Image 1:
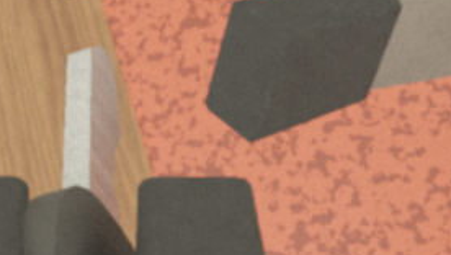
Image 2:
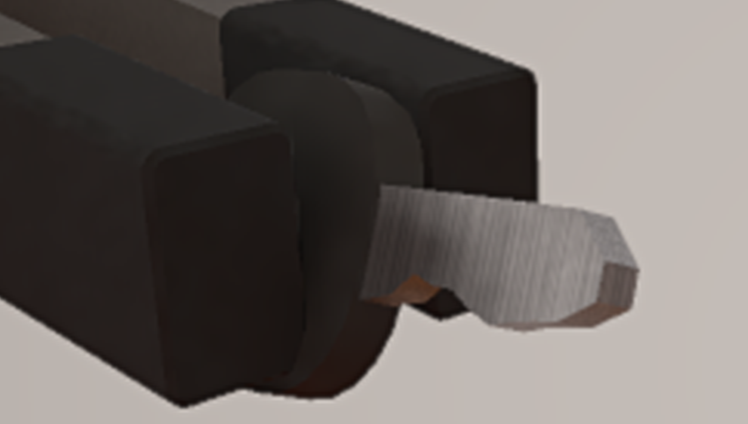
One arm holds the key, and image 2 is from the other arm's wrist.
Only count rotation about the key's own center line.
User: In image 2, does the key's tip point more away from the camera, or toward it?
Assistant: toward

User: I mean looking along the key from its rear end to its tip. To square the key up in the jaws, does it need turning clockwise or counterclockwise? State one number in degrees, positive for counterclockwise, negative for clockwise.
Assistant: -25

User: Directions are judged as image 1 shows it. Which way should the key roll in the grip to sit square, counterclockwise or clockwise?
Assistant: clockwise
